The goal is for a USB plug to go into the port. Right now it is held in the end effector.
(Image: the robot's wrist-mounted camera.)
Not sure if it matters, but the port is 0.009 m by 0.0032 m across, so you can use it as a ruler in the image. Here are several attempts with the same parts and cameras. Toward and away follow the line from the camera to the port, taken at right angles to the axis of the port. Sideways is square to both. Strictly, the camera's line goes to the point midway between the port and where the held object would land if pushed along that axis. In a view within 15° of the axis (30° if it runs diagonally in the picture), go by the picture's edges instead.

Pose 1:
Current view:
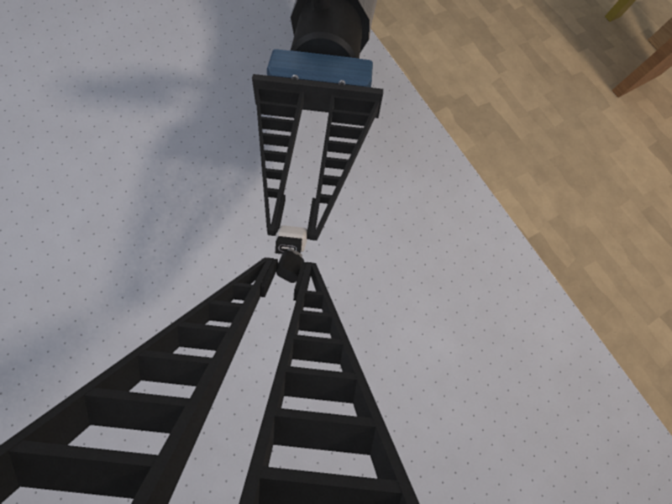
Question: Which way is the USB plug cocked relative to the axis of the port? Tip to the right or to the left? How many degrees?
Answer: 0.0°

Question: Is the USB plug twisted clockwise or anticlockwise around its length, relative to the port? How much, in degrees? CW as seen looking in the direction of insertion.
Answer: Clockwise, 24.7°

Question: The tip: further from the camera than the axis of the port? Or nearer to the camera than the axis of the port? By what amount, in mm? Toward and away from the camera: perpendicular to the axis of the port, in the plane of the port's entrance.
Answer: Nearer, 4.2 mm

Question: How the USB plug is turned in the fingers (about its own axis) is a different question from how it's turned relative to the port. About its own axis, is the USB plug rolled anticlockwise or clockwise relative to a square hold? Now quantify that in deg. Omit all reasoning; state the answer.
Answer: Clockwise, 24.7°

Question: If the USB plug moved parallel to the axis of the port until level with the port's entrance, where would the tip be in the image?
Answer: (298, 244)

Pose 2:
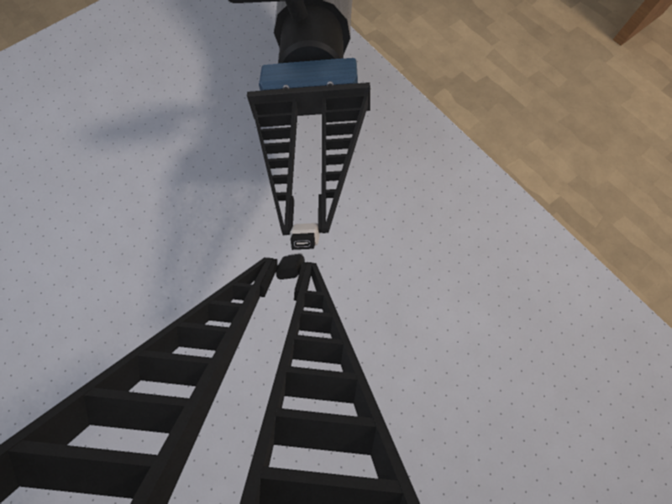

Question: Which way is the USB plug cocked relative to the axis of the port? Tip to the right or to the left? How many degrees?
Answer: Right, 1.7°

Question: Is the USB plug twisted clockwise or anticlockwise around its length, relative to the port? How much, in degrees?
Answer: Anticlockwise, 4.2°

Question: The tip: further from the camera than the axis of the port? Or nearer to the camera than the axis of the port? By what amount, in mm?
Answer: Nearer, 3.7 mm

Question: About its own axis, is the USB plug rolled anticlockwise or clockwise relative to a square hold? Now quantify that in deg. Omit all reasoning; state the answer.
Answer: Anticlockwise, 14.1°

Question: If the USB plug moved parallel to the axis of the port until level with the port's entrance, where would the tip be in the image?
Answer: (301, 237)

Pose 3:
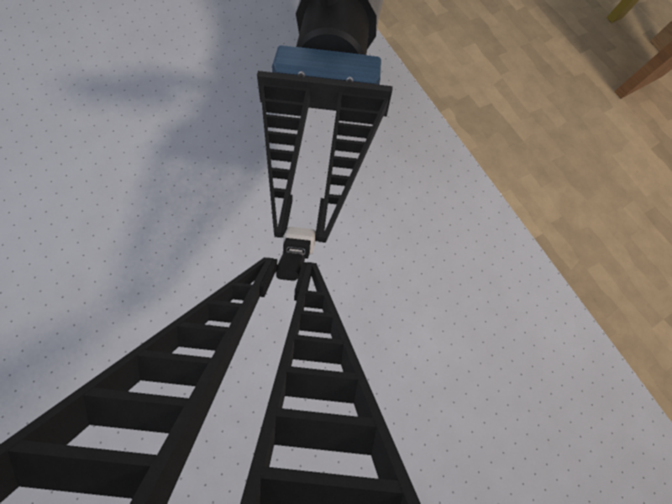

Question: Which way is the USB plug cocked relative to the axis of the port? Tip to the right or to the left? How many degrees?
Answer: 0.0°

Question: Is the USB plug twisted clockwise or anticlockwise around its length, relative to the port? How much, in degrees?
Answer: 0.0°

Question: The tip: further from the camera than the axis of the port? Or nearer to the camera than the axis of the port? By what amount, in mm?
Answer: Nearer, 0.1 mm

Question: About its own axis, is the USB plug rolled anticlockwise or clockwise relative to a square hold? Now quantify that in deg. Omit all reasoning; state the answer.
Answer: 0.0°

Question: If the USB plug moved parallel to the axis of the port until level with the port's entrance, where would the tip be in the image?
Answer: (296, 250)

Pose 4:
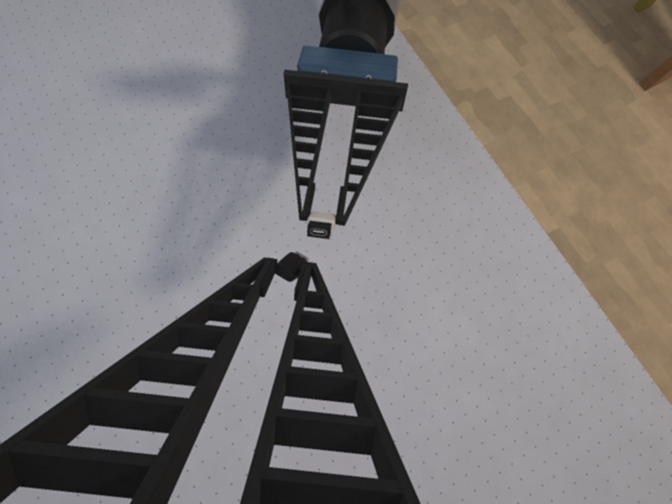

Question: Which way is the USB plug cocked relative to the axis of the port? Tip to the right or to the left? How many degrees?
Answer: Right, 9.0°

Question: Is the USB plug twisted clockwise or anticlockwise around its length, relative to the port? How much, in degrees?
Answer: Clockwise, 21.6°

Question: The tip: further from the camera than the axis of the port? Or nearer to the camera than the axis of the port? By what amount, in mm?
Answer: Further, 3.3 mm

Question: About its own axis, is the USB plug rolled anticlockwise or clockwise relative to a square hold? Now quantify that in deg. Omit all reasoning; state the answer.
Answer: Clockwise, 22.2°

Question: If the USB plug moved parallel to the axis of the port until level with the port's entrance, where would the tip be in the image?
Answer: (310, 234)

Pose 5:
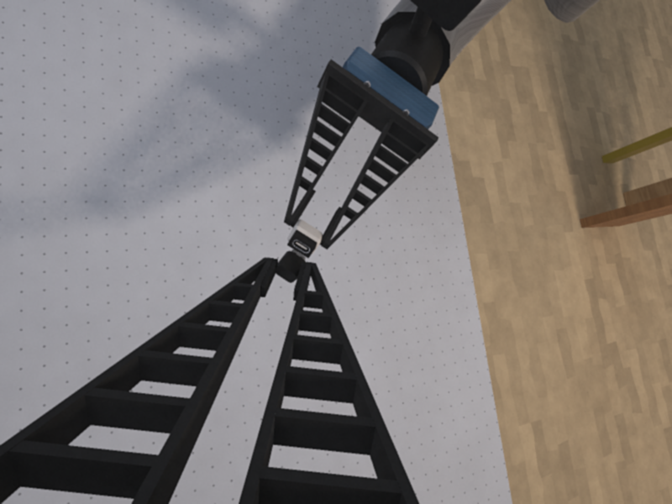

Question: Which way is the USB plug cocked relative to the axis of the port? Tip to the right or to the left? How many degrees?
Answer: Right, 4.4°

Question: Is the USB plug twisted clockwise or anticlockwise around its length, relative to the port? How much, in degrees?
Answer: Clockwise, 0.6°

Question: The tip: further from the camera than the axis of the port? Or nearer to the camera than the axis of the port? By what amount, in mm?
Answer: Further, 2.4 mm

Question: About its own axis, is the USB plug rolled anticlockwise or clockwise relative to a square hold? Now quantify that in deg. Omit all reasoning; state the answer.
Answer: Clockwise, 27.9°

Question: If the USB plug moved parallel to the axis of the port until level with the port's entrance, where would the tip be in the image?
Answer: (300, 250)

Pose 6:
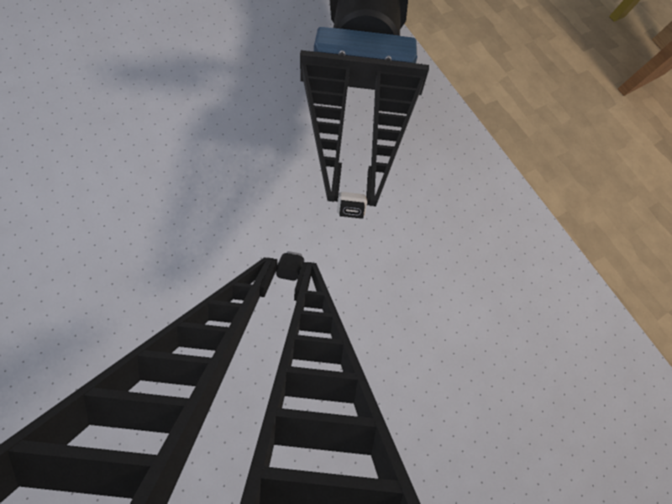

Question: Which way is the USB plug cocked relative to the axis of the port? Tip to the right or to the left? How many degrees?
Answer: Left, 0.5°

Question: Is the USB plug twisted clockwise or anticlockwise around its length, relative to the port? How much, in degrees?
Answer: Clockwise, 5.4°

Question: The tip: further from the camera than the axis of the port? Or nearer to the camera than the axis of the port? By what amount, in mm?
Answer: Further, 21.6 mm

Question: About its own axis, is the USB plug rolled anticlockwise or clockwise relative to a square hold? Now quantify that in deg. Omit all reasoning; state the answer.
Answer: Clockwise, 5.4°

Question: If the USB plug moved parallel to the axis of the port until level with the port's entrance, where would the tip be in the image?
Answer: (300, 239)

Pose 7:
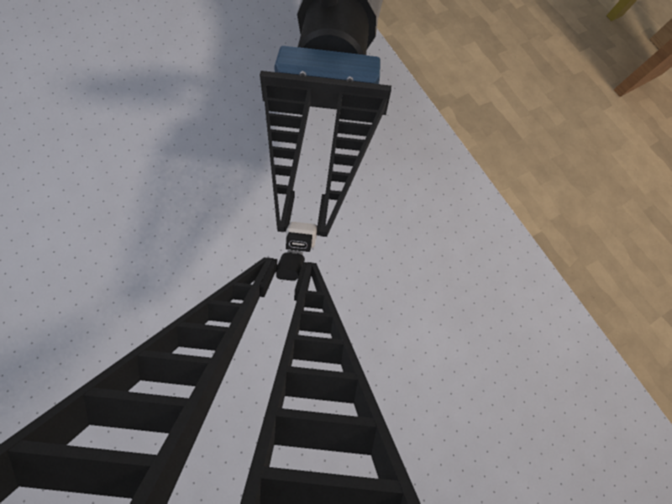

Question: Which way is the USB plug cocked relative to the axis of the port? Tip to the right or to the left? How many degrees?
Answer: 0.0°

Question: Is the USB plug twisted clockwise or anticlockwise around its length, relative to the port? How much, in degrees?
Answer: 0.0°

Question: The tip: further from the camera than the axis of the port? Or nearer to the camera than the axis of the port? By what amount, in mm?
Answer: 0.0 mm

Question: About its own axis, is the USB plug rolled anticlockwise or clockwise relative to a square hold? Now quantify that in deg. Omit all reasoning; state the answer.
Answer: 0.0°

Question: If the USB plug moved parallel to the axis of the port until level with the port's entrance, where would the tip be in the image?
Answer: (298, 244)

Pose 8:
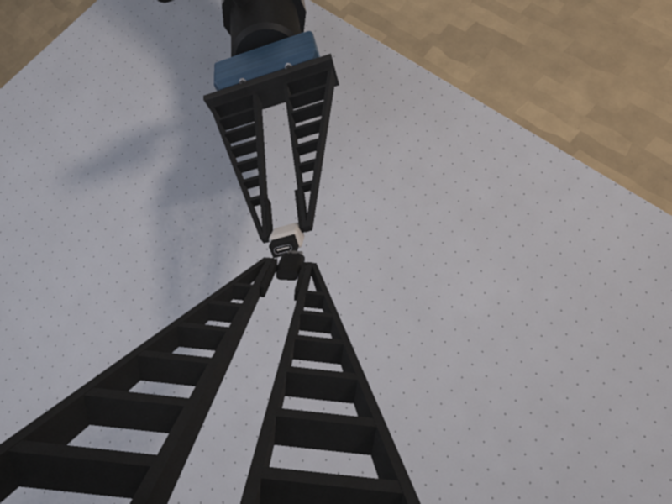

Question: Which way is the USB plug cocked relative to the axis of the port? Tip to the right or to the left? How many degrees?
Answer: Right, 1.6°

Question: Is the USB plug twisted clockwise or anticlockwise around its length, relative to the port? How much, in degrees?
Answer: Clockwise, 17.9°

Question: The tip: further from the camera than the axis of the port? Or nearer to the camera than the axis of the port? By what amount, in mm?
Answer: Nearer, 2.4 mm

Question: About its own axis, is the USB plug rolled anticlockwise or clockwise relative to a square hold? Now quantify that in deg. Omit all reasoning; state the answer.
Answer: Anticlockwise, 4.3°

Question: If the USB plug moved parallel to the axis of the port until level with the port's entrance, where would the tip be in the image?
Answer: (296, 249)
